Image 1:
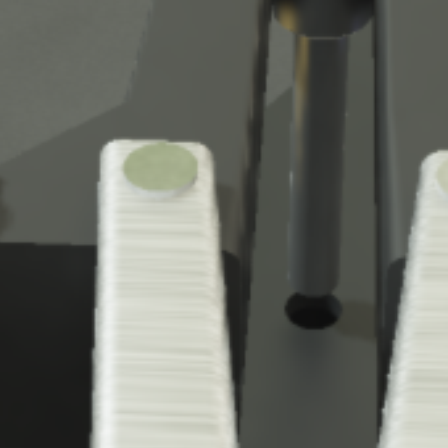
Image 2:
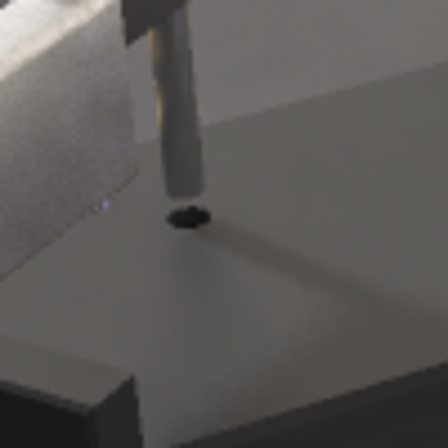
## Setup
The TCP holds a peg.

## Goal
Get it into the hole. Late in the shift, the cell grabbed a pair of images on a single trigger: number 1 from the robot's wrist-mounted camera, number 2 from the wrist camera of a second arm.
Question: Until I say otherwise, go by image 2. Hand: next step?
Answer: It's lined up and straight, so slide it straight in.
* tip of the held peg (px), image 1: [313, 278]
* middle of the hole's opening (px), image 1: [313, 309]
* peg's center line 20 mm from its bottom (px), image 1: [319, 102]
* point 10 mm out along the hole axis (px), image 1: [316, 224]
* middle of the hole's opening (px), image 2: [188, 217]
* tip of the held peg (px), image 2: [185, 190]
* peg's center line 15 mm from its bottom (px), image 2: [173, 75]
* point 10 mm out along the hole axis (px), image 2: [181, 142]
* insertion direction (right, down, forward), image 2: [0.09, 0.91, 0.40]
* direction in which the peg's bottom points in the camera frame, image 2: [0.09, 0.91, 0.40]
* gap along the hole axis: 3.7 mm
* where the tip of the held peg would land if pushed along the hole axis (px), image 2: [188, 217]
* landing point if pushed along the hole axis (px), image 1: [312, 309]
